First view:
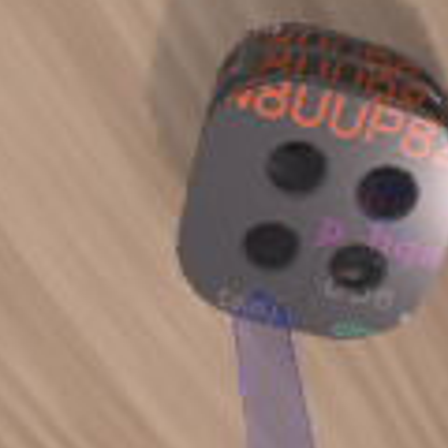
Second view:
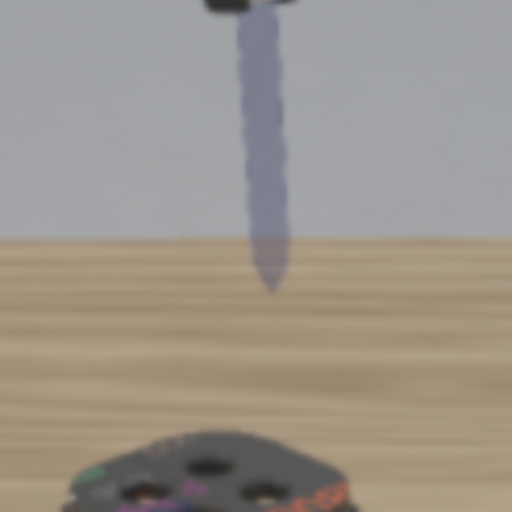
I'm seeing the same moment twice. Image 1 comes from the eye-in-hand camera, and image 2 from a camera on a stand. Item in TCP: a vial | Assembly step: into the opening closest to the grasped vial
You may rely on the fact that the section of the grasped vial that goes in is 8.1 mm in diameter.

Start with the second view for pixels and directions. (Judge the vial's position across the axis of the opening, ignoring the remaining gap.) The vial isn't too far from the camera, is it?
Yes, it is.

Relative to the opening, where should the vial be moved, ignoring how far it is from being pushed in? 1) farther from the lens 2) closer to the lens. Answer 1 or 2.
2

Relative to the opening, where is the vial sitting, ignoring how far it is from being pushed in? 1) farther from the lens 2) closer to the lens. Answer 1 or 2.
1

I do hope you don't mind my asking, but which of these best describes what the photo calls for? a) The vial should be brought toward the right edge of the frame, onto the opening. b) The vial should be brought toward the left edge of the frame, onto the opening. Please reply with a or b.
b

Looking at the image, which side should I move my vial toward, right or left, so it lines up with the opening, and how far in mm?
Left, 3.5 mm

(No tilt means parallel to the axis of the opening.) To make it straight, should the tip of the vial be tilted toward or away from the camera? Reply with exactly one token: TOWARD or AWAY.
TOWARD
